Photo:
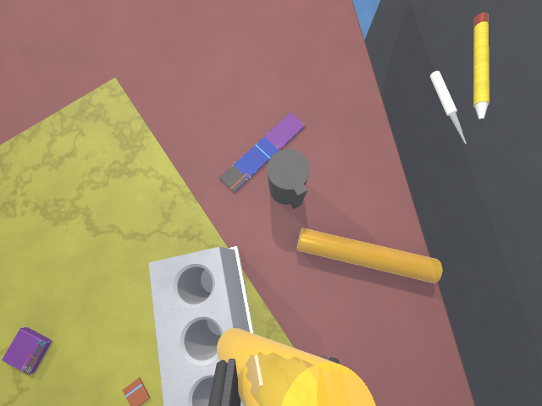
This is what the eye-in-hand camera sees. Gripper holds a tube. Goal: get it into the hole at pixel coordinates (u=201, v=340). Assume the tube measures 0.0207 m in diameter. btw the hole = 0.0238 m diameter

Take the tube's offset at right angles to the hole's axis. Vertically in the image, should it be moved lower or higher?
Higher

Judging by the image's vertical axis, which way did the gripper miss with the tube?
Down

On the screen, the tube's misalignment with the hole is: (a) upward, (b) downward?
(b) downward

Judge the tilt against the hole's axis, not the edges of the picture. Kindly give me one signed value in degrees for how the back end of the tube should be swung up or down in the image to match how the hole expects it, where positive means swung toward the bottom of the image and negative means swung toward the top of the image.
+11°

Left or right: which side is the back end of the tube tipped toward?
Right

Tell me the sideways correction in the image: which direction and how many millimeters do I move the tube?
Left, 21 mm
